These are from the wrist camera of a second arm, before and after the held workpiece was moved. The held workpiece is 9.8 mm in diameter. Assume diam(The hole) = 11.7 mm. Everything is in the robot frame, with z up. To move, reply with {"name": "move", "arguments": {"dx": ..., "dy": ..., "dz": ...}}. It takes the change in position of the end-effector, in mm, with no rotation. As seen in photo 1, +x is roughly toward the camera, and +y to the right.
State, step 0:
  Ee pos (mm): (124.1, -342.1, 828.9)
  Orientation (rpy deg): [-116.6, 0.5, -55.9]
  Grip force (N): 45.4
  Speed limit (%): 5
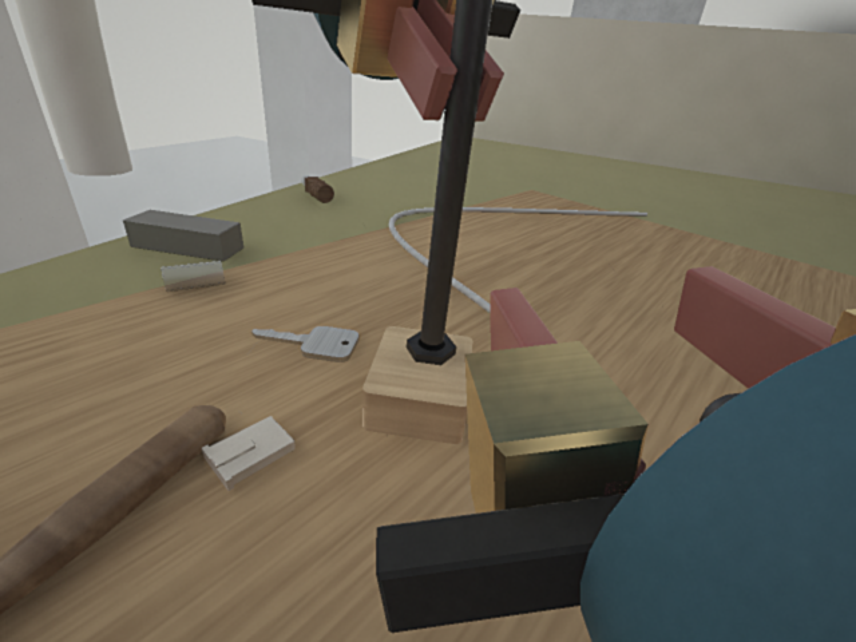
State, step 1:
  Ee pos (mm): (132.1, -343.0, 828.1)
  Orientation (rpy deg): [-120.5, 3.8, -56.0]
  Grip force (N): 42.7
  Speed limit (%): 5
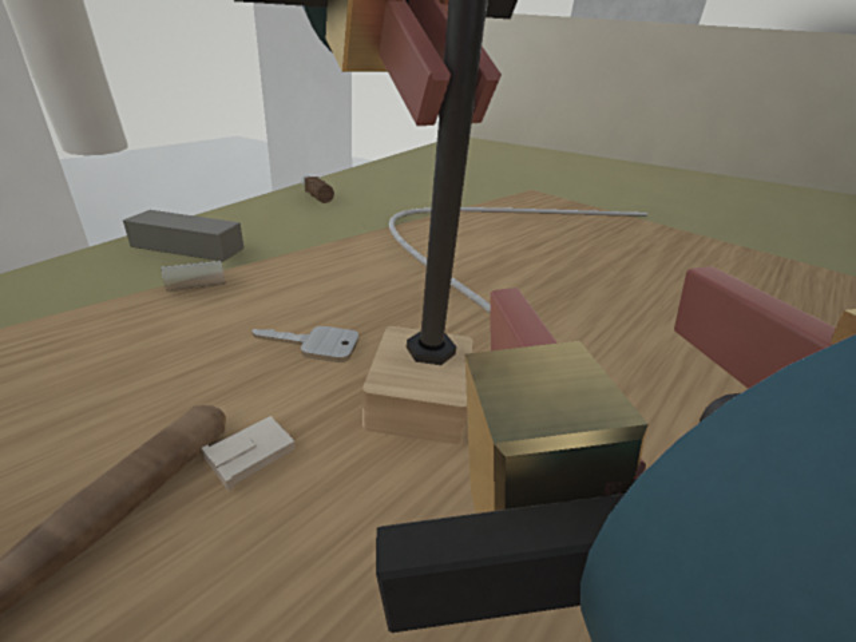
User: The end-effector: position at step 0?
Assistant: (124.1, -342.1, 828.9)

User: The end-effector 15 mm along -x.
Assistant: {"name": "move", "arguments": {"dx": -15.0, "dy": 0.0, "dz": 0.0}}
